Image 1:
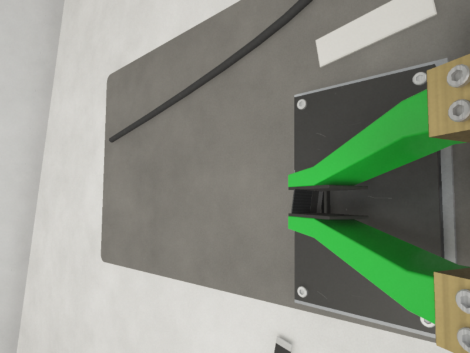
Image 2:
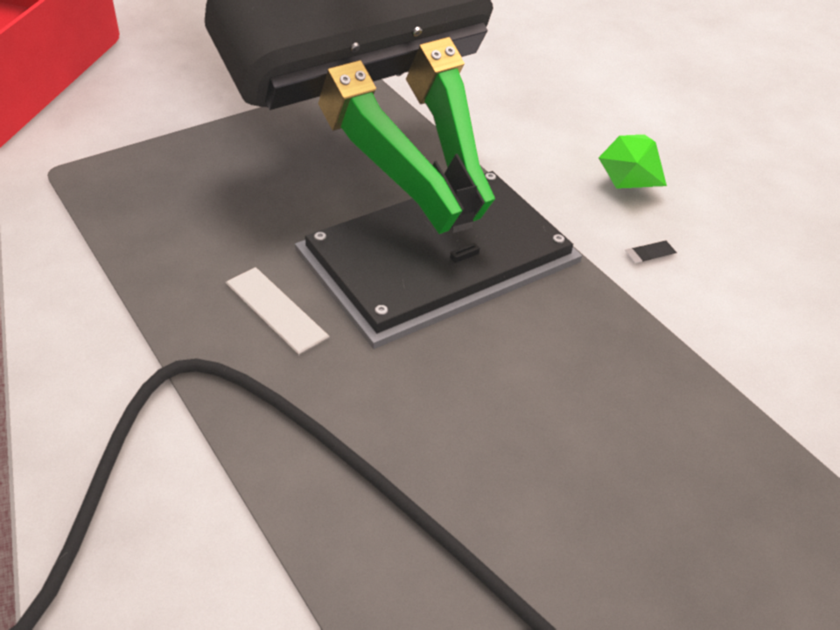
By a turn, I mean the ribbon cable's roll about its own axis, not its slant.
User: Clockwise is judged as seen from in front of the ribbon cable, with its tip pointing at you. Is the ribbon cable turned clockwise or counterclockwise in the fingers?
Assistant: counterclockwise
